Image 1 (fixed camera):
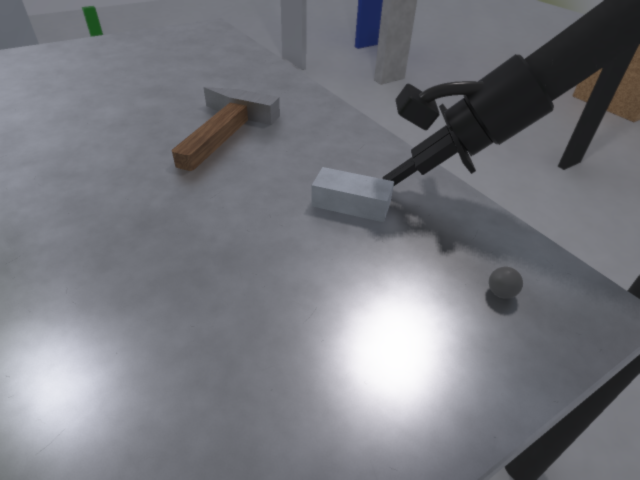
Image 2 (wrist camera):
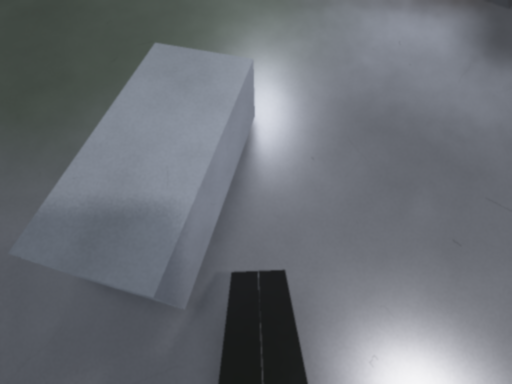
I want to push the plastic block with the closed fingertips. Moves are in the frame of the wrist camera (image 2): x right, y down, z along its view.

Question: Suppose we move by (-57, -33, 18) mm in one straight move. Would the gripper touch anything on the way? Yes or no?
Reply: Yes

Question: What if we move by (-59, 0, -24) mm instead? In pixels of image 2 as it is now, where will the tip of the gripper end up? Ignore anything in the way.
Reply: (2, 316)
